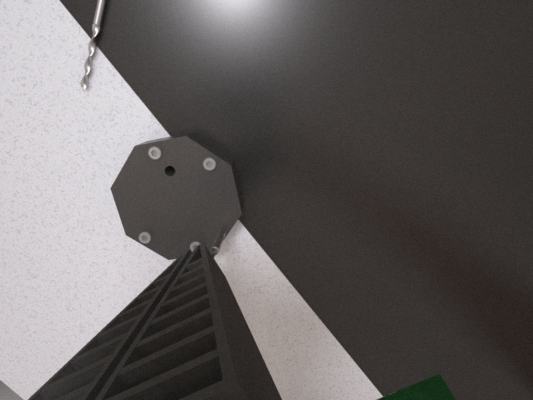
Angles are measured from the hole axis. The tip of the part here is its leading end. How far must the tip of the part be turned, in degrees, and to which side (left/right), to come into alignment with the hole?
2 degrees, left
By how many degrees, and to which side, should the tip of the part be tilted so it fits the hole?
2° to the left
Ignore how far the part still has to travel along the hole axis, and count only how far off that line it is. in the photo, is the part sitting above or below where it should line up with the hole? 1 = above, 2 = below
2
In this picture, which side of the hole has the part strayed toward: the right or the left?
It has strayed toward the right.
